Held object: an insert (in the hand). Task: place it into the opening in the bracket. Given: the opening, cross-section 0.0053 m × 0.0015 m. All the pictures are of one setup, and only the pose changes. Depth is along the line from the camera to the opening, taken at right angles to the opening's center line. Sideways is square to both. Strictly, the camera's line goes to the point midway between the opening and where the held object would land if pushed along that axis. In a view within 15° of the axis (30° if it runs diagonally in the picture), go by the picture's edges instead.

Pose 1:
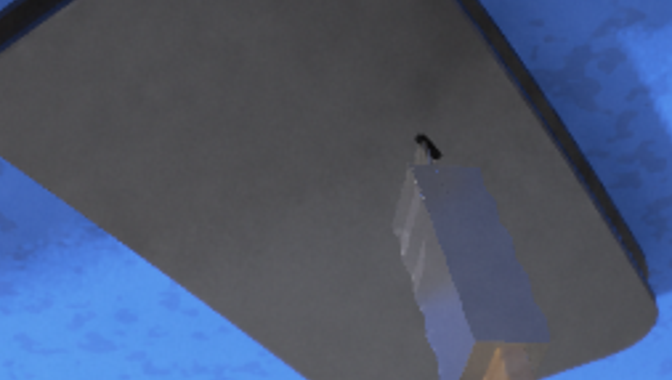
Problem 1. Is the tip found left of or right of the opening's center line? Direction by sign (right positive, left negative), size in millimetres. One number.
-1.4

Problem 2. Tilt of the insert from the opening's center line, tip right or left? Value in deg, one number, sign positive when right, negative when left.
-9

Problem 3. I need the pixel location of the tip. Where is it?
(418, 156)

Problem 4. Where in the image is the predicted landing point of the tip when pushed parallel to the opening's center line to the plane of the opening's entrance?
(415, 135)

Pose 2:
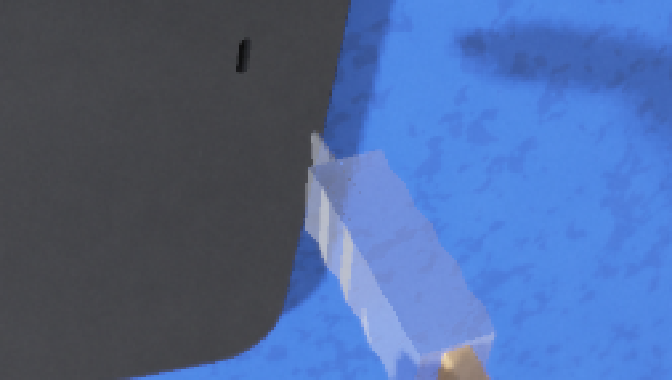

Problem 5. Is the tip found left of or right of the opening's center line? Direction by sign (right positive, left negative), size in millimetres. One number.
1.3

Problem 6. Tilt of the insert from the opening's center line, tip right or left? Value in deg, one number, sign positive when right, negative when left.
0

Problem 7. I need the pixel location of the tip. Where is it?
(315, 145)

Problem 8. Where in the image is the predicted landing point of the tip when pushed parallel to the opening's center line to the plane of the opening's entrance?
(259, 60)

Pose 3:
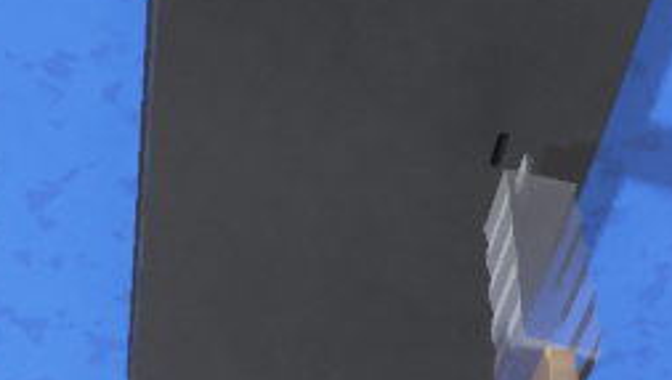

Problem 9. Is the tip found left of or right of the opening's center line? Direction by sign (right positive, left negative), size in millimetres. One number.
1.6

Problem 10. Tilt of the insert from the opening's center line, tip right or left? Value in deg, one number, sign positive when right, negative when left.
11

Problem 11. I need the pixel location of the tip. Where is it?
(523, 167)

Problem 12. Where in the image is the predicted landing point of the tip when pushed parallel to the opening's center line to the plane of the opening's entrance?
(514, 150)

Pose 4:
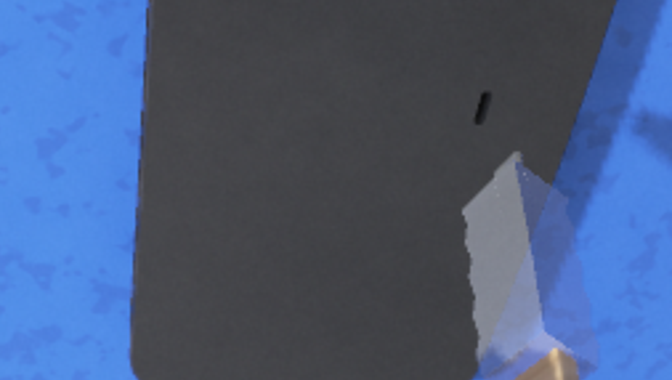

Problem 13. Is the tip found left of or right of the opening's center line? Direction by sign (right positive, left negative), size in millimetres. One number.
0.0

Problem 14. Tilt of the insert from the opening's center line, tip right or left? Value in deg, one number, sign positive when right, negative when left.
8

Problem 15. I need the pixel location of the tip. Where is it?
(507, 163)

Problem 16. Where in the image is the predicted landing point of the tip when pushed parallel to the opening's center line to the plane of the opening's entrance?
(483, 108)

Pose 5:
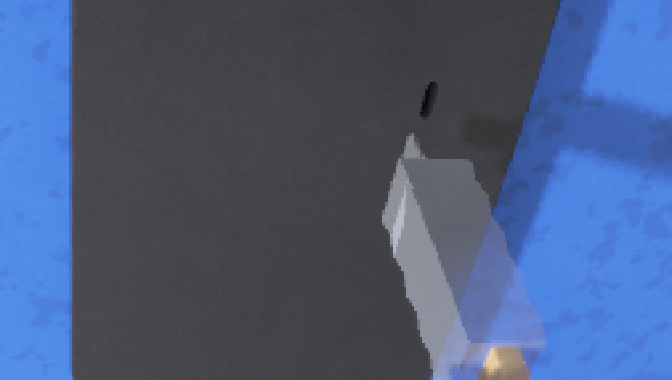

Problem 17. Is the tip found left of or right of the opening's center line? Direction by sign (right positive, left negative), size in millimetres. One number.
-4.6

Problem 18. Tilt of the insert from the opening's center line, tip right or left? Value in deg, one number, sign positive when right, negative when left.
0

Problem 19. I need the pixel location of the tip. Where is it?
(408, 147)

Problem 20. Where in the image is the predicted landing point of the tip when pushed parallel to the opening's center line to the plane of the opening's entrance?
(393, 110)

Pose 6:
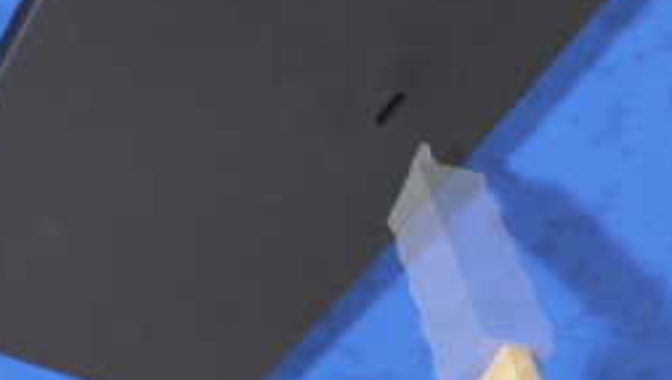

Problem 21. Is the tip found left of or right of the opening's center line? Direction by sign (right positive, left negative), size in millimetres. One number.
0.9

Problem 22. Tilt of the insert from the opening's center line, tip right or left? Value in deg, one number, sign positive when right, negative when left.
0

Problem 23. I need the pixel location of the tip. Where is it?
(418, 156)

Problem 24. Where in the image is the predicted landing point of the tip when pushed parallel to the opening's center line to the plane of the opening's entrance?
(406, 127)

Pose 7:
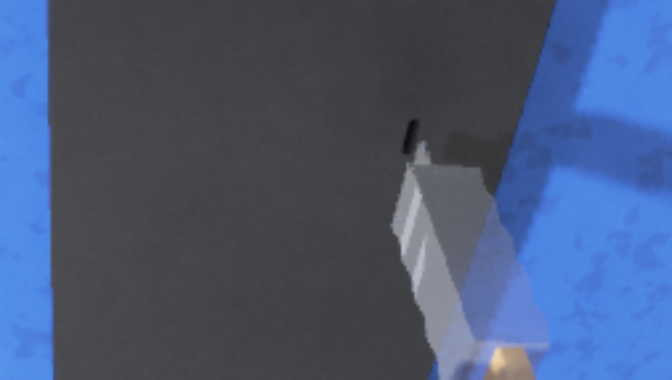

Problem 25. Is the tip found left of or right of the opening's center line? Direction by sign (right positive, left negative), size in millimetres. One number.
0.0

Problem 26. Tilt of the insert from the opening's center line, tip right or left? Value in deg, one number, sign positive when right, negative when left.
0

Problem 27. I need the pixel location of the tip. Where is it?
(418, 156)

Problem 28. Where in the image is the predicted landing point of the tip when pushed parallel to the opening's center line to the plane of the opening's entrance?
(410, 137)

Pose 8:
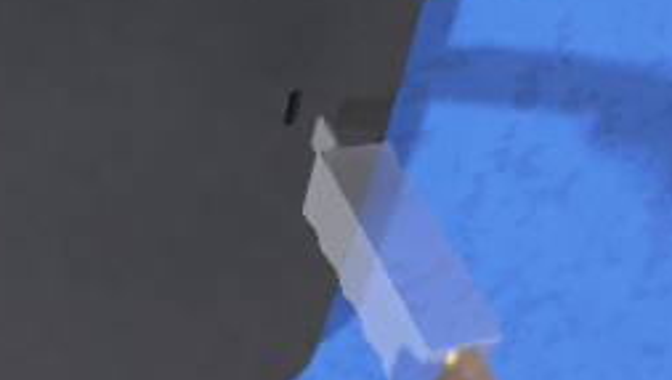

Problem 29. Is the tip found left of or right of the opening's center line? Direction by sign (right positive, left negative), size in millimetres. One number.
1.0

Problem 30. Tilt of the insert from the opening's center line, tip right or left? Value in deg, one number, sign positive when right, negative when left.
0

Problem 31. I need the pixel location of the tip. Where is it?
(317, 130)

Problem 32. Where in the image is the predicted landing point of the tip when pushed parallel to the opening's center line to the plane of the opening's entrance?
(305, 110)
